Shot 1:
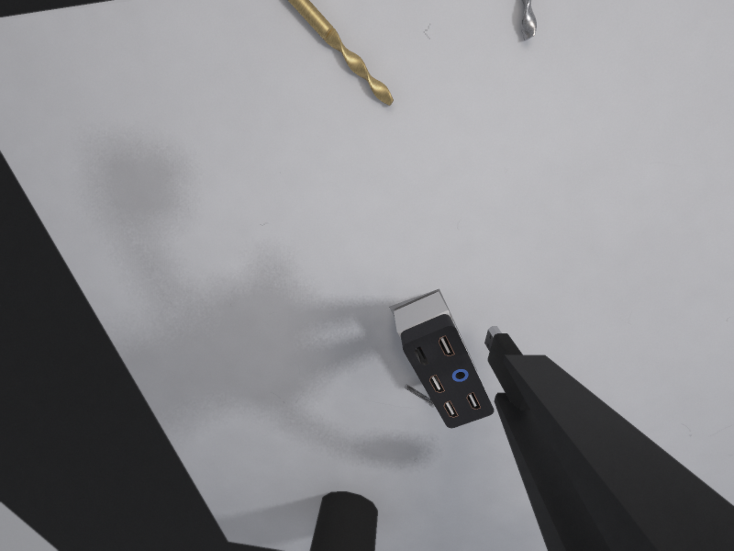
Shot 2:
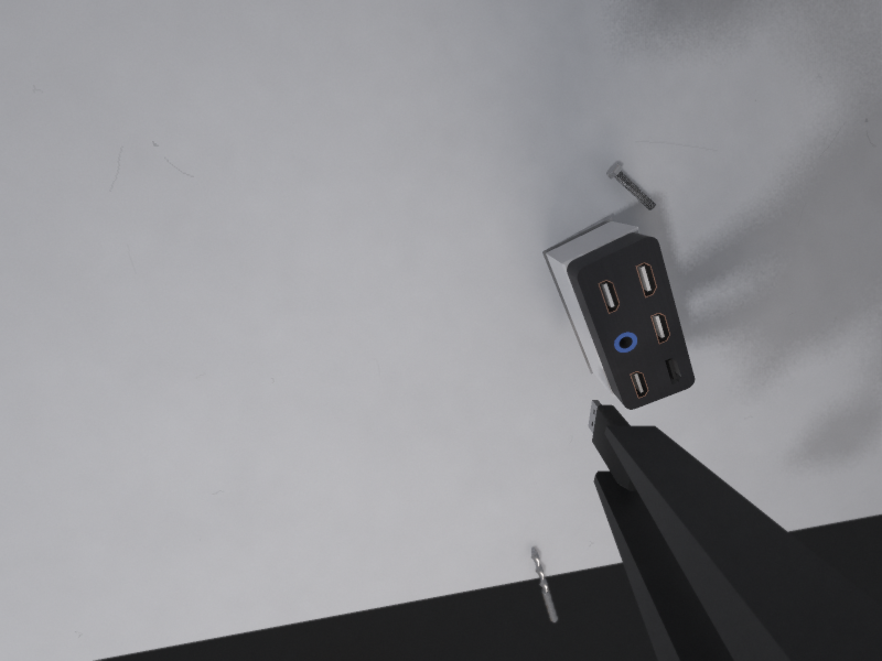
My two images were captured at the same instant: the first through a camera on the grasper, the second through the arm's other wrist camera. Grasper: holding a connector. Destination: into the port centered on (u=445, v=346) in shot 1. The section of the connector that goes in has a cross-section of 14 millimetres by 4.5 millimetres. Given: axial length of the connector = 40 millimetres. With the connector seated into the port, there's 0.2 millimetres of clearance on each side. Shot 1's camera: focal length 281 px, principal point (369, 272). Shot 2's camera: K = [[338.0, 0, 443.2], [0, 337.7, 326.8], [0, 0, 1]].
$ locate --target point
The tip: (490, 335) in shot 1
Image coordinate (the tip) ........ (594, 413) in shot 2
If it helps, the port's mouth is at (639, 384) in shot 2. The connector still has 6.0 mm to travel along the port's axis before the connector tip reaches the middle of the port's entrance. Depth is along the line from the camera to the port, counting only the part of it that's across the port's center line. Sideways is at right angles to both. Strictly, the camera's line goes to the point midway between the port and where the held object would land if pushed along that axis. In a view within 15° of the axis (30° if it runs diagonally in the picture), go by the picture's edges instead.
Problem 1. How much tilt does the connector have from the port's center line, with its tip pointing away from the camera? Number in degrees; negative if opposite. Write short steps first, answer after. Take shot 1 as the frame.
Tip at (490, 335)
10 mm back along its center line: (498, 348)
If it were straight, that would be at (497, 347)
The difference has a component of 1.6 px farther from the camera
At about 1.53 px/mm, that's 1.6 / 1.53 = 1.0 mm
Its tail end leans asin(1.0 / 10) = 6° that way, so its tip points closer to the camera
So: -6
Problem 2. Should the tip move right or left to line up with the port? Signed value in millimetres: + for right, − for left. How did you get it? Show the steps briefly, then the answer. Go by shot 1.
Tip at (490, 335), port at (445, 346)
Gap along the axis ≈ 6.0 mm
Pushed straight in, it lands at (485, 329)
Its miss has a component of 43.4 px right
Scale that way ≈ 1.77 px/mm
Offset = 43.4 / 1.77 = 24.5 mm
So: -24.5
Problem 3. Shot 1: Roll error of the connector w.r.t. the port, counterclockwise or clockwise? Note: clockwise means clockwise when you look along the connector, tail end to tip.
Clockwise
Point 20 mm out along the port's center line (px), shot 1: (455, 370)
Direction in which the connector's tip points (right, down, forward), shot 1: [-0.04, -0.47, 0.88]
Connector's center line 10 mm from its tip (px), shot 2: (603, 425)
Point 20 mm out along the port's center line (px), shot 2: (665, 410)
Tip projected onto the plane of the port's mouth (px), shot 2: (589, 405)
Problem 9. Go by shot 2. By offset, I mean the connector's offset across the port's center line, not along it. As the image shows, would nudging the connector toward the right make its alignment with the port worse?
No
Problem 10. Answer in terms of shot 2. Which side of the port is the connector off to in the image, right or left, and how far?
Left, 24.0 mm
